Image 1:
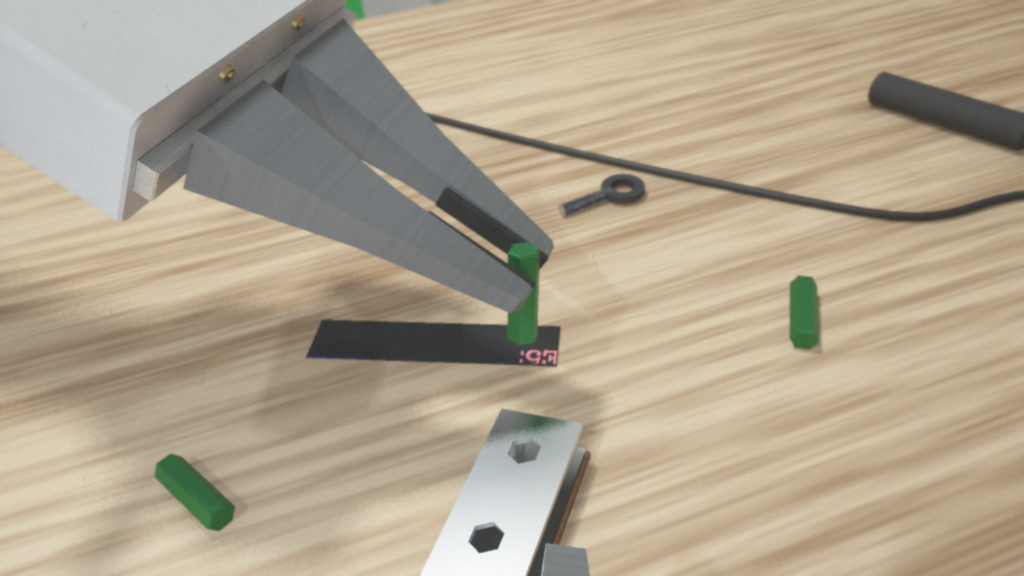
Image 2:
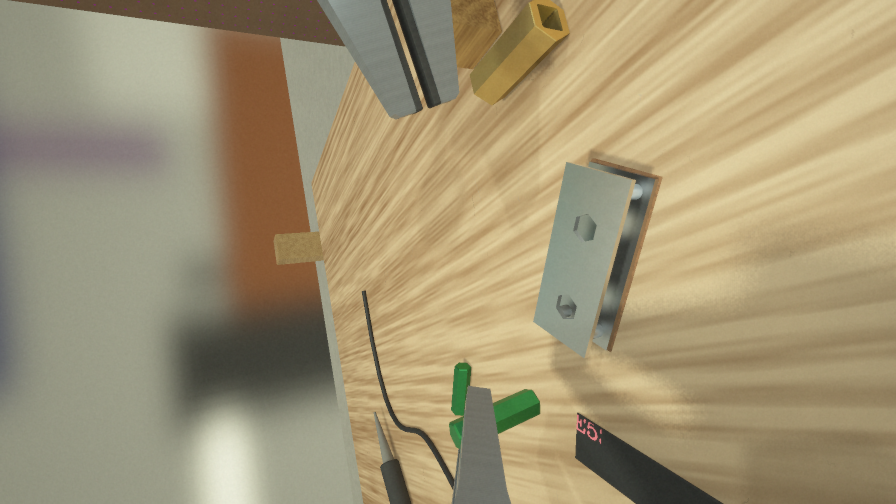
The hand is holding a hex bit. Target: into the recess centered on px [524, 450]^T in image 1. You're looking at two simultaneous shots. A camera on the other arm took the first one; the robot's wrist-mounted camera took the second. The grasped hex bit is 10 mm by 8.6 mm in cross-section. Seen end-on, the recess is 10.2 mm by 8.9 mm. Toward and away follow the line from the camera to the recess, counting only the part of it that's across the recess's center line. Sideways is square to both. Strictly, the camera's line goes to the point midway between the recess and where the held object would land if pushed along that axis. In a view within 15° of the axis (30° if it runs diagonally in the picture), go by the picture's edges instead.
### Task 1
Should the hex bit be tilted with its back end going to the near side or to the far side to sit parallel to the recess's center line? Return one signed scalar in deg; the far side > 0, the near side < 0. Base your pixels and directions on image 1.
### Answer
-6
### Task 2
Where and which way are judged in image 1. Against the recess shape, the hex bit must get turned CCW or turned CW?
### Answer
CW
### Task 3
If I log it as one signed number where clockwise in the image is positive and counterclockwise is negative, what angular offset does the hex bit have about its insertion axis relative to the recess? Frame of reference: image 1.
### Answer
-8°
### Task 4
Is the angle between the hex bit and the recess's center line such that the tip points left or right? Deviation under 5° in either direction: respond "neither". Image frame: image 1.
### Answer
left
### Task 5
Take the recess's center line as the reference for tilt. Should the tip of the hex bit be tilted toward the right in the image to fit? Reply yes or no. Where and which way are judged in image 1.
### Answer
yes
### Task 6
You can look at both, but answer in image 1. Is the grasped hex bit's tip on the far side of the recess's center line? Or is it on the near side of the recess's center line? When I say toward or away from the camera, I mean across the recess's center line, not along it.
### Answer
far side
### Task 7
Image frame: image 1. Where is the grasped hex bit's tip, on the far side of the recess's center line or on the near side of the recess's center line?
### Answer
far side
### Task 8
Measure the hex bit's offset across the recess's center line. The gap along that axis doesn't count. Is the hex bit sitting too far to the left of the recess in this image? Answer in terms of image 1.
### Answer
No
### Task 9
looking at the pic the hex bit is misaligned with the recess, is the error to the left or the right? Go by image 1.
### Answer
to the right
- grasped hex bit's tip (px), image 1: (522, 337)
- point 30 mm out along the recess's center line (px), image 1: (510, 379)
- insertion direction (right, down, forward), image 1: [0.14, 0.77, 0.62]
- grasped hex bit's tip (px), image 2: (533, 400)
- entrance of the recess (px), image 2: (566, 307)
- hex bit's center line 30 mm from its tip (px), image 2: (458, 435)
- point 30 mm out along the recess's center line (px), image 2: (502, 323)
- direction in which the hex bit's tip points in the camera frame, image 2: [0.89, -0.24, 0.39]
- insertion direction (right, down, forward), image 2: [0.84, -0.12, 0.53]
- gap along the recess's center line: 17.0 mm
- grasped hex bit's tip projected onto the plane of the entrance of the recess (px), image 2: (567, 387)
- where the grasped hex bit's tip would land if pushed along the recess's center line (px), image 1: (529, 375)
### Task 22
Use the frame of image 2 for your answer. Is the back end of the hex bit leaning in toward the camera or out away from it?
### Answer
away
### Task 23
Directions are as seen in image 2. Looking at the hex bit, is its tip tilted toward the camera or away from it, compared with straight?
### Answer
toward
